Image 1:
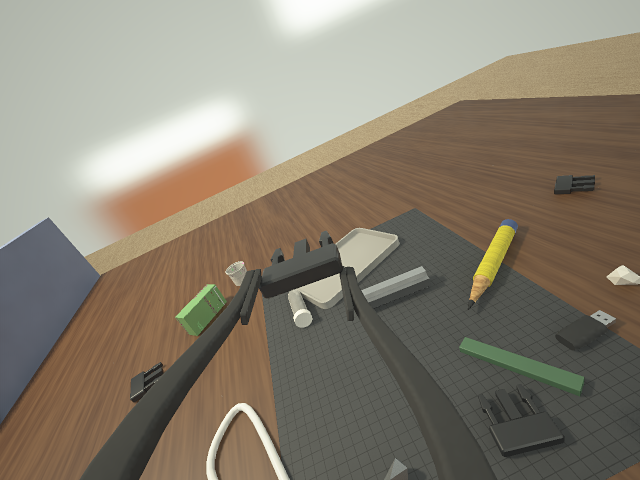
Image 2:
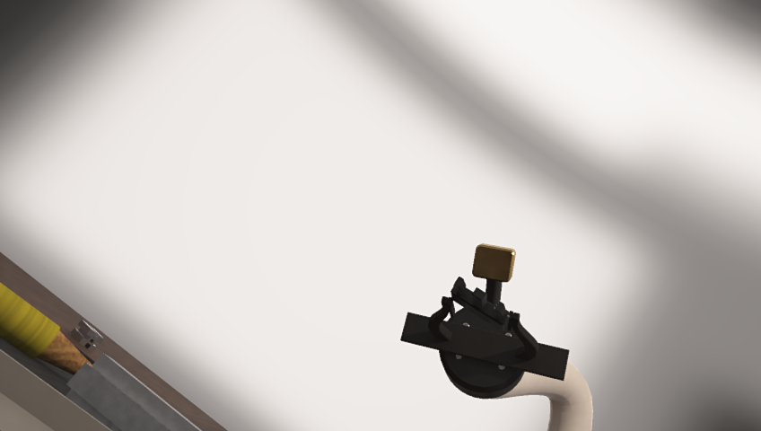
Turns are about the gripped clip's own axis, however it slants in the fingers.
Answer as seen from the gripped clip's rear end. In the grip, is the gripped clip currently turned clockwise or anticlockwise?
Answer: Anticlockwise

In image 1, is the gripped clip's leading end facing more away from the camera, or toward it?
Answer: Away

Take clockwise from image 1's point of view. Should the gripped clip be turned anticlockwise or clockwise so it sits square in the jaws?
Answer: Clockwise

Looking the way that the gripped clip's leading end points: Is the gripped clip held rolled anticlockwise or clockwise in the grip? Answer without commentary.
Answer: Anticlockwise

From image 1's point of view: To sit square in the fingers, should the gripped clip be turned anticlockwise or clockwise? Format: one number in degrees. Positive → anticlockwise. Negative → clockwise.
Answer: -20
